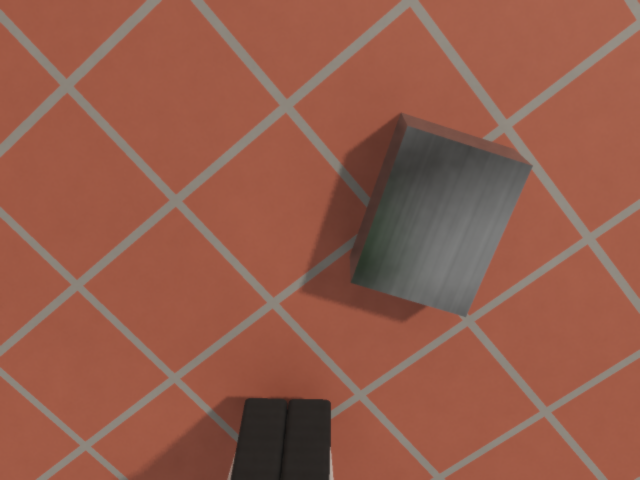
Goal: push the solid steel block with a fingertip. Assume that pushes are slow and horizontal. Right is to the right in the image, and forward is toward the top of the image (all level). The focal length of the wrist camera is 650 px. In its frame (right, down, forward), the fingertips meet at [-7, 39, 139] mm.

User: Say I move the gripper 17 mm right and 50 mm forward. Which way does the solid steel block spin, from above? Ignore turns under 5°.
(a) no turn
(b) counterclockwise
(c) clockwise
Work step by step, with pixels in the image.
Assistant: The push goes from [288, 423] to [376, 200].
In the image, it goes mostly up.
The center of mass is at [433, 214].
The push's line passes left of the center of mass.
Pushing up, left of the center of mass, turns it clockwise.
Answer: c
